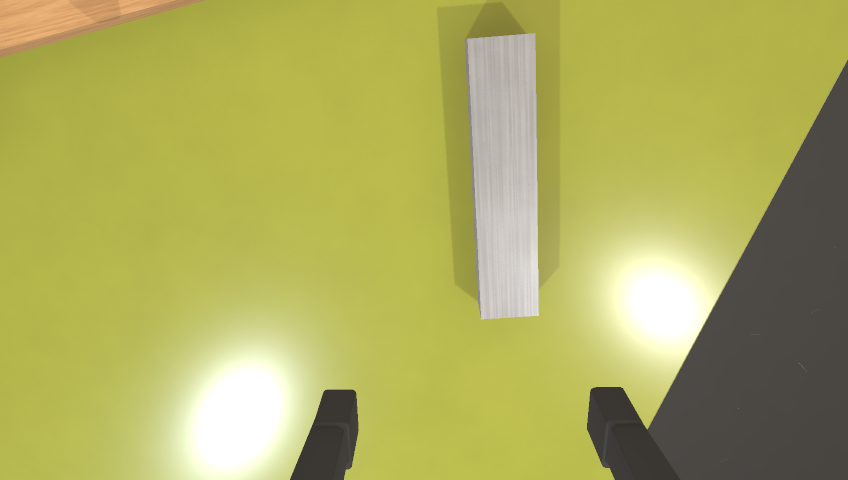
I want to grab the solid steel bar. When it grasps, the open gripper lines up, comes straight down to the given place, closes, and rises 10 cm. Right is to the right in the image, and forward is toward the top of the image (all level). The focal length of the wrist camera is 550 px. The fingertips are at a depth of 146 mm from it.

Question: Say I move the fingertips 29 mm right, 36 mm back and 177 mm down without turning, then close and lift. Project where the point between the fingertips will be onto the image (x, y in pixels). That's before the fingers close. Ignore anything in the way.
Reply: (497, 277)

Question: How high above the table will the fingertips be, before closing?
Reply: 8 mm

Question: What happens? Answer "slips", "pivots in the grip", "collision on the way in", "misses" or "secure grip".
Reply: pivots in the grip
